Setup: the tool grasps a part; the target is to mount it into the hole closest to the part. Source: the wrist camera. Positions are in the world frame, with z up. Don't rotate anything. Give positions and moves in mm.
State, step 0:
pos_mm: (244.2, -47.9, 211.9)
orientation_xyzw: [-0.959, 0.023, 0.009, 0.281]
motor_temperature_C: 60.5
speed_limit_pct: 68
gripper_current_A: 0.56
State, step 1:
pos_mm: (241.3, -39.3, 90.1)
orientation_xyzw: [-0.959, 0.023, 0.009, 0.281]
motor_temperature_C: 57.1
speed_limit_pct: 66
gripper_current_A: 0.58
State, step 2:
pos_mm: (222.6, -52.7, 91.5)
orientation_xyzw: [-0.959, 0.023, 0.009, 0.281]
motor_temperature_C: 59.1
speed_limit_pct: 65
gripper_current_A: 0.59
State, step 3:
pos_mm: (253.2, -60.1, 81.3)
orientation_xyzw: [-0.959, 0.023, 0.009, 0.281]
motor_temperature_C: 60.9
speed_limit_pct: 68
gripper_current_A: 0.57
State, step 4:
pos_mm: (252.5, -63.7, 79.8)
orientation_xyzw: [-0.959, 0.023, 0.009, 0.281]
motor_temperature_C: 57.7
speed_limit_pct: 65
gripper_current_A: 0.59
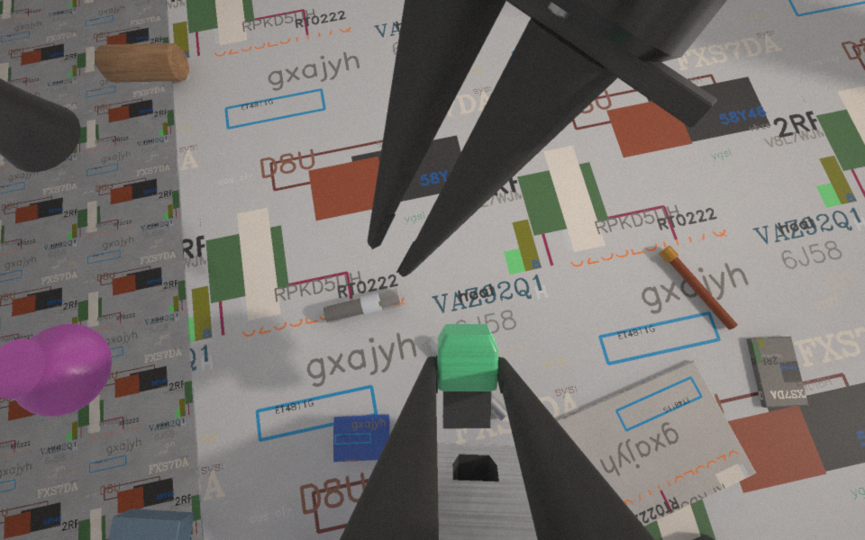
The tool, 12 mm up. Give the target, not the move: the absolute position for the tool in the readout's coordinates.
(252.5, -63.7, 91.8)
